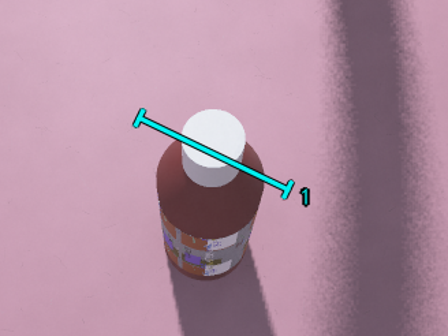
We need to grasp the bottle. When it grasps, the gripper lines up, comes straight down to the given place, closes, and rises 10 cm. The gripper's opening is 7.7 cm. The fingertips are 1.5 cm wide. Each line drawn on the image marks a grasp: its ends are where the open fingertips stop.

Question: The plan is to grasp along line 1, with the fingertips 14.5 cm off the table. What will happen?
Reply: It's held firmly, and lifts cleanly.
